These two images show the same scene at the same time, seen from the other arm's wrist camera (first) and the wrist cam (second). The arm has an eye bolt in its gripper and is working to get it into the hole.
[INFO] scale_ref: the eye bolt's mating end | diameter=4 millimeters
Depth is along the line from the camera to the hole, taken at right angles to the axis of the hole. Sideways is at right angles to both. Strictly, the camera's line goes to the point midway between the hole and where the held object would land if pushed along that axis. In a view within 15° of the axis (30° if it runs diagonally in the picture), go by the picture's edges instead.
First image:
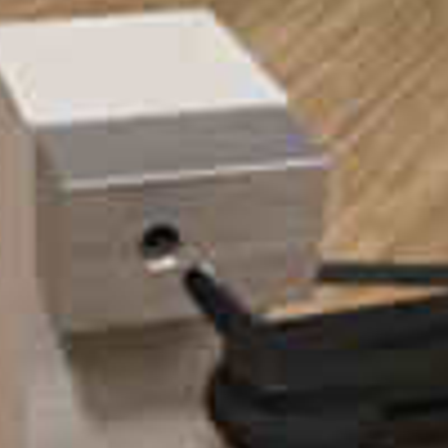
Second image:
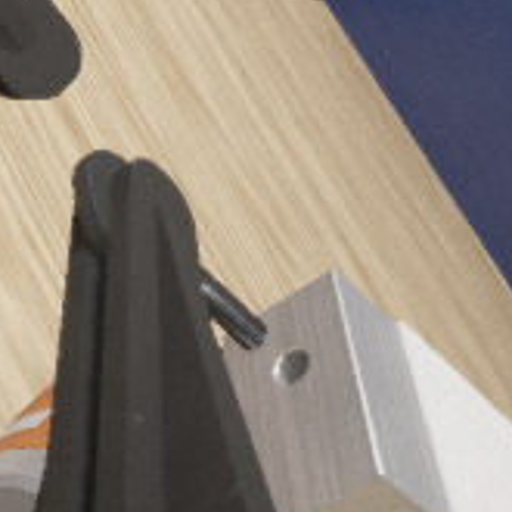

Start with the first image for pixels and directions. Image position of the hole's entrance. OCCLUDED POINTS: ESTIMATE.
[161, 245]

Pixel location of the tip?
[197, 277]

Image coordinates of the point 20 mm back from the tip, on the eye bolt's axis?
[271, 369]

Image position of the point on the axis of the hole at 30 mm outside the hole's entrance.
[250, 397]

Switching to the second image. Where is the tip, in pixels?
[255, 337]

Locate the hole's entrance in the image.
[291, 365]

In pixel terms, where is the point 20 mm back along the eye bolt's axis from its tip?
[156, 246]

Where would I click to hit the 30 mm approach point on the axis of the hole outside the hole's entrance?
[135, 232]

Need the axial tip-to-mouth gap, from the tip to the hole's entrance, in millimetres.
8.6

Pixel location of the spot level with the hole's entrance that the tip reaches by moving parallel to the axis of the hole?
[297, 373]

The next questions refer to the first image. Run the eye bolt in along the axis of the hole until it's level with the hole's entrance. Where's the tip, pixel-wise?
[174, 238]

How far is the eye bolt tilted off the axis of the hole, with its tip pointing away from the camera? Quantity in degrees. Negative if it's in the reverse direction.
+2

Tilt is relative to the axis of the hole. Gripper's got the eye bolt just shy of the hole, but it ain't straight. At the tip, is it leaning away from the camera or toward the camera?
Away

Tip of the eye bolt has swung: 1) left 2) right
1

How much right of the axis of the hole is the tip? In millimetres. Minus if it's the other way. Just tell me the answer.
+1.6
